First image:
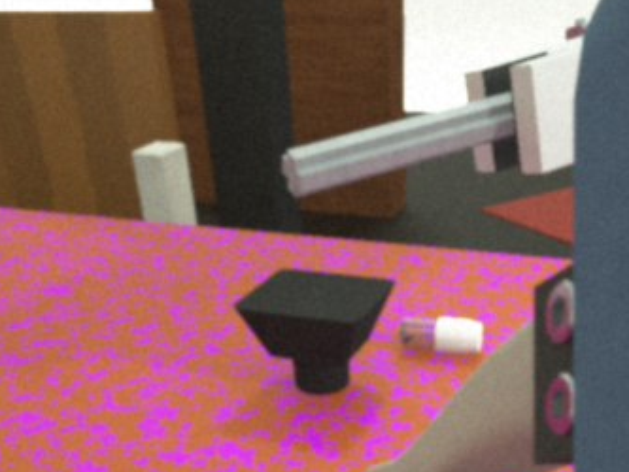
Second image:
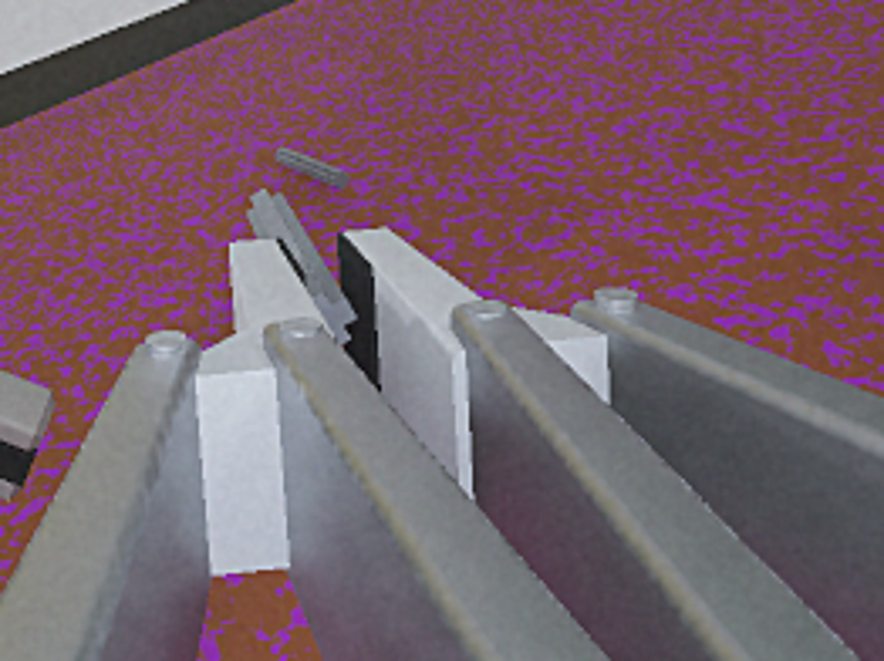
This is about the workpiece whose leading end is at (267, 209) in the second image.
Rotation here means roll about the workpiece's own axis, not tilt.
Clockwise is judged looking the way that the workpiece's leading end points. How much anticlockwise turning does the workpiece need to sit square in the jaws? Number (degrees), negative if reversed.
-27

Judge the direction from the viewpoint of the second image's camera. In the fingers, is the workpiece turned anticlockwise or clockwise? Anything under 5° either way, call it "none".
Anticlockwise

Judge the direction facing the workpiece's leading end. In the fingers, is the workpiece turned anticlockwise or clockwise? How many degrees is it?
27° clockwise
